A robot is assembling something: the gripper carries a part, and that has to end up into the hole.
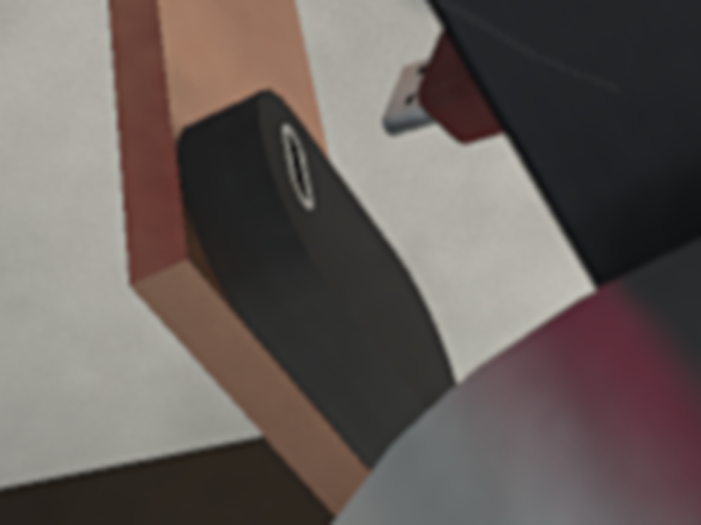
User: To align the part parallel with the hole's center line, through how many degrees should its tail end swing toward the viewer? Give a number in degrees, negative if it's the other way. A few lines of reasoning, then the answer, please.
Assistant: If it were straight, the part would be seen about 81° from end-on
It's seen about 48° from end-on
Its tail end leans 81 - 48 = 33° toward the viewer, so its tip points away from the viewer
Answer: -33
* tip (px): (399, 101)
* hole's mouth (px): (297, 166)
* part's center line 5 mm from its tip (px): (437, 88)
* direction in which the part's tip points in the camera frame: [-0.60, 0.29, 0.74]
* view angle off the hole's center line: 77 degrees
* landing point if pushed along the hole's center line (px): (291, 150)
